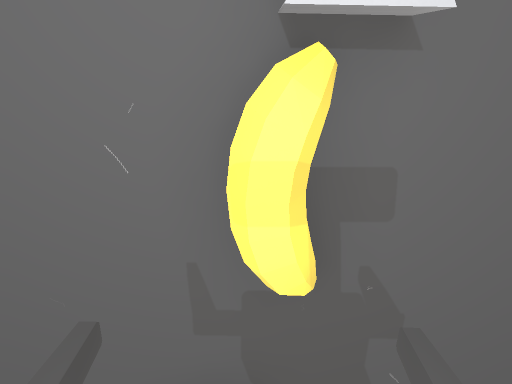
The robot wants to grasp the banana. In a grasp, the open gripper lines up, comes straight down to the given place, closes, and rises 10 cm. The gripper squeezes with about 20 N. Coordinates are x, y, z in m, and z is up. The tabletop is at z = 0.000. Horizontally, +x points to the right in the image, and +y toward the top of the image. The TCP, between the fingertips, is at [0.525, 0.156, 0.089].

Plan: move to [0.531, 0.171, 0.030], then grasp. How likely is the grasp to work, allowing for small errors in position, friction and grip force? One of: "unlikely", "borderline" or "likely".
borderline

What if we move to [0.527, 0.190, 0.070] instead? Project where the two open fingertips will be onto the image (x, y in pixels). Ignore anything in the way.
[114, 193] and [395, 199]
